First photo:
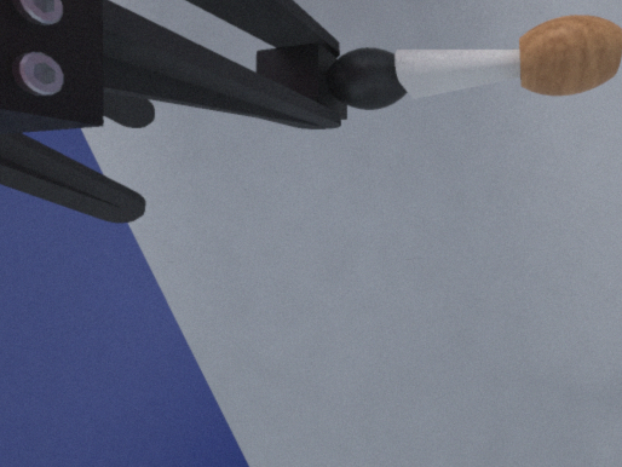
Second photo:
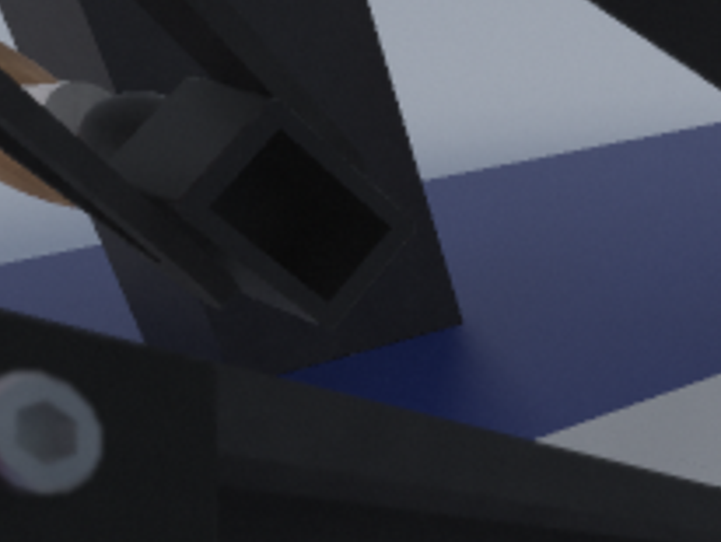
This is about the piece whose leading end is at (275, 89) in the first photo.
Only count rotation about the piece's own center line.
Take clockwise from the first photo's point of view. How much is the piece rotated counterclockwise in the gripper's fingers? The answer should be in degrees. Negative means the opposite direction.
-5
